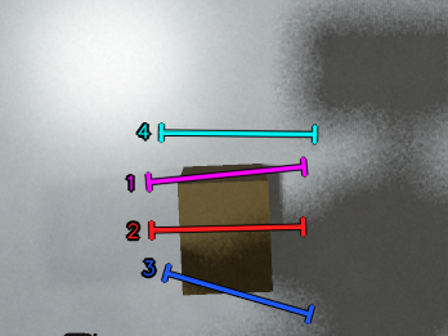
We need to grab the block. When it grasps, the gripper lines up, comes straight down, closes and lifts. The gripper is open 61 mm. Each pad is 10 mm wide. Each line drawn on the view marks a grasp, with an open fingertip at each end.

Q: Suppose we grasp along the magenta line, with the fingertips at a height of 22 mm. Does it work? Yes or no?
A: Yes
